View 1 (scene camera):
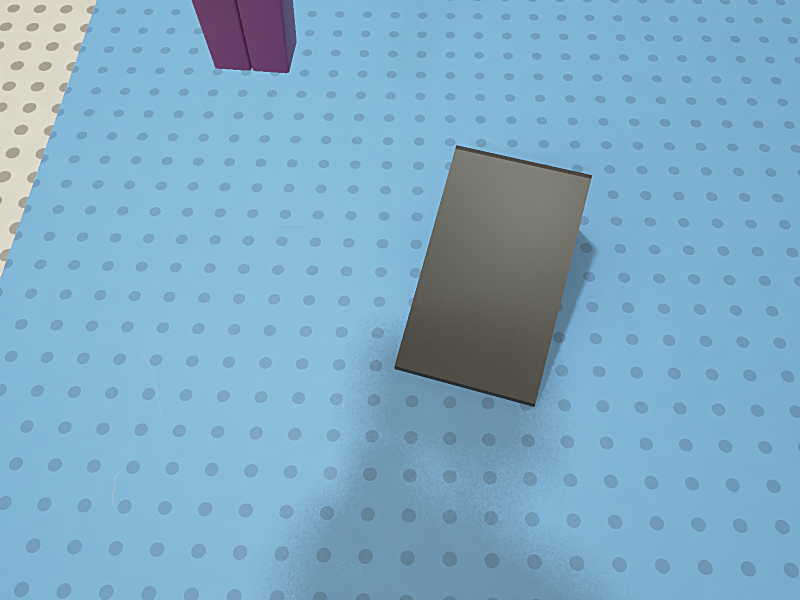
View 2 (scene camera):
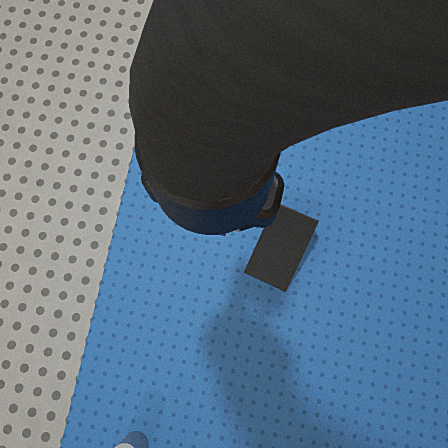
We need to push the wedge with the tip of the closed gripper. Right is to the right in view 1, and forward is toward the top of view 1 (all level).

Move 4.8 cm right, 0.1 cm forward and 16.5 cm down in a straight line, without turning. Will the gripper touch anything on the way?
Yes.
